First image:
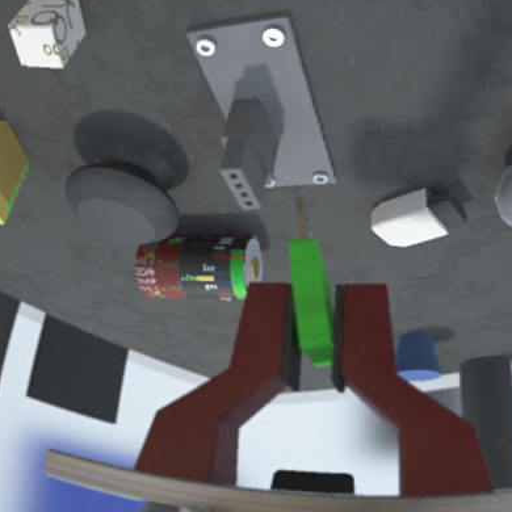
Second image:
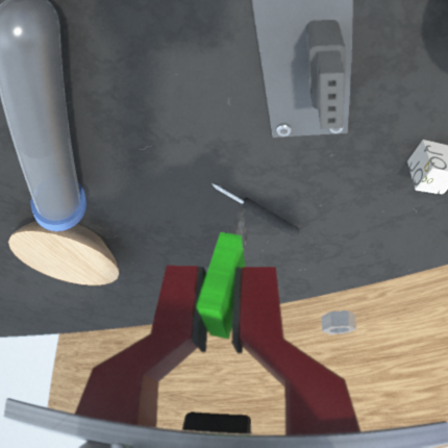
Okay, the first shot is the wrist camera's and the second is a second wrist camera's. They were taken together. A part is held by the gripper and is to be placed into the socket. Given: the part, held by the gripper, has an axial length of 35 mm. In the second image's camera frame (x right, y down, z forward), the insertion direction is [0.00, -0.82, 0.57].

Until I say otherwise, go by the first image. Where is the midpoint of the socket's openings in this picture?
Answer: [241, 190]

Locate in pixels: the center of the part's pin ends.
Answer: [304, 214]

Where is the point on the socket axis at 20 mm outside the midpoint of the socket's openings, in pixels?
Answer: [230, 243]

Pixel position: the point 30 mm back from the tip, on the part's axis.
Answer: [319, 333]

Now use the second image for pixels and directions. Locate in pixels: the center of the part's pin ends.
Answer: [243, 223]

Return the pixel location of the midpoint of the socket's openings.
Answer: [332, 103]

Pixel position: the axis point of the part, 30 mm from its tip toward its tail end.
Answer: [218, 308]

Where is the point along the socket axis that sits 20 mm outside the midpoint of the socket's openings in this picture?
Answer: [339, 151]

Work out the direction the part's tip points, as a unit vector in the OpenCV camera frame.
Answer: [0.18, -0.75, 0.63]

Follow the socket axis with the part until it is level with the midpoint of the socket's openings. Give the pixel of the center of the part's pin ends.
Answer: [246, 160]

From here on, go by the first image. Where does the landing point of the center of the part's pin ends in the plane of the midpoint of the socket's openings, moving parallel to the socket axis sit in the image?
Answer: [313, 133]

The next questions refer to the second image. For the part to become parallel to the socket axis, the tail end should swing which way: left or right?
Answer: Right

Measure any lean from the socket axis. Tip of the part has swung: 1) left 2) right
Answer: 2

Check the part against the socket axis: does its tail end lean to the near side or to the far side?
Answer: Near side

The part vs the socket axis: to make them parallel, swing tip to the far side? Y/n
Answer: No

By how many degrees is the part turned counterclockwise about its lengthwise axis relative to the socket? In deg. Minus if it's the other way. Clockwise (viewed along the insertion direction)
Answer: -5

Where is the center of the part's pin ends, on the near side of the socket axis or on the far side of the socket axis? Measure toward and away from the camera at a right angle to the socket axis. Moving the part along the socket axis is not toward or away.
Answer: Far side

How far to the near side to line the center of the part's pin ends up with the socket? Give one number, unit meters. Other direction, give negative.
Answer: 0.0258
